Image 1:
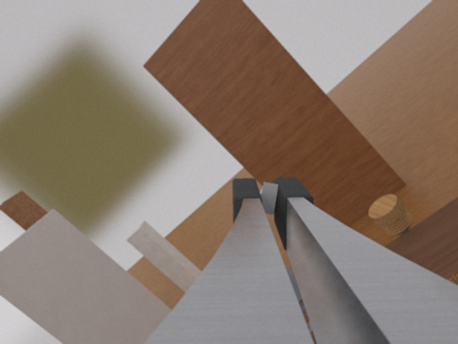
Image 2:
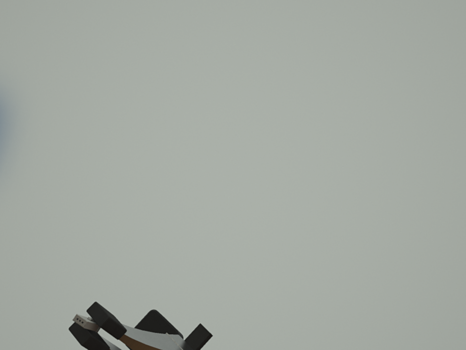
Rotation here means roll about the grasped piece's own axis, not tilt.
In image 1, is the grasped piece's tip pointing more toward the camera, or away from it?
away

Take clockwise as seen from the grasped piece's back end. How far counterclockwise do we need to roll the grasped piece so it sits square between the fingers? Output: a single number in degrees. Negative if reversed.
11

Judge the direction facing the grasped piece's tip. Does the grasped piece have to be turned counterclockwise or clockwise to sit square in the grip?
clockwise

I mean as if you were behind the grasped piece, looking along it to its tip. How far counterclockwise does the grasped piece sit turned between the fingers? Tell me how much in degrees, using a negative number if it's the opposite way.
-11

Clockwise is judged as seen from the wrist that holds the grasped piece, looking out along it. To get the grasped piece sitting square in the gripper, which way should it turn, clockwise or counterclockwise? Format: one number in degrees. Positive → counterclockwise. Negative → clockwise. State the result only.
11
